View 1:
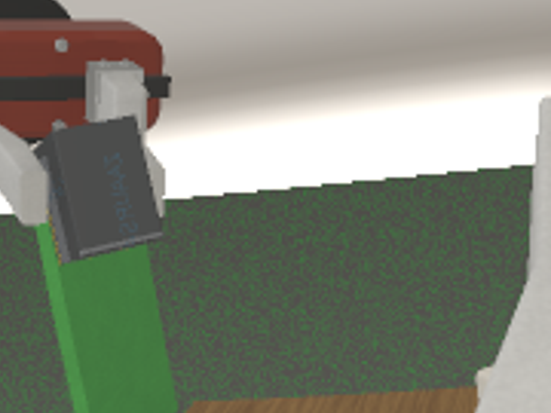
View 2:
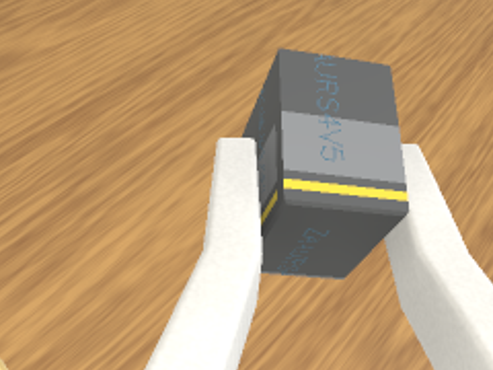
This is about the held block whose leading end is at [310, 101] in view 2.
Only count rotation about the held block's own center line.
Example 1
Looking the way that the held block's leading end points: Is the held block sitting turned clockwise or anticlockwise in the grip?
clockwise
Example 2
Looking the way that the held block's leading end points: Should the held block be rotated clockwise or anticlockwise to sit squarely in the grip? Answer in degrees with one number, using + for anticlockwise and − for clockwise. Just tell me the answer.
9.2
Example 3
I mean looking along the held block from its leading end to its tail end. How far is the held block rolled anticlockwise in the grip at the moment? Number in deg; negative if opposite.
9.2
